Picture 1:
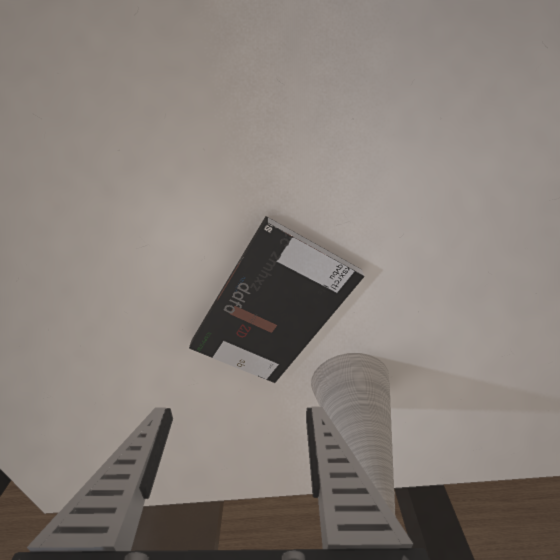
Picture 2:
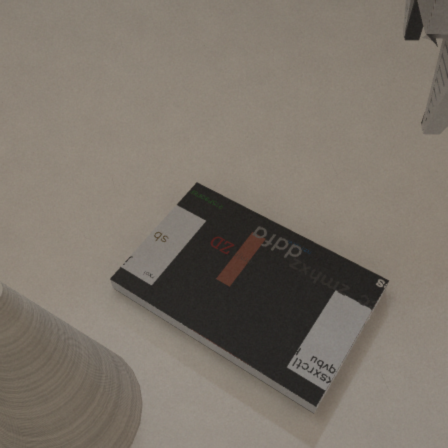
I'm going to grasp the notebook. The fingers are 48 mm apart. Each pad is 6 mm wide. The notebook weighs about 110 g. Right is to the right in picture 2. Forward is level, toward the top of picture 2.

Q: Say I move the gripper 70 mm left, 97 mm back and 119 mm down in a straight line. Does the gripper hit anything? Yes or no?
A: No
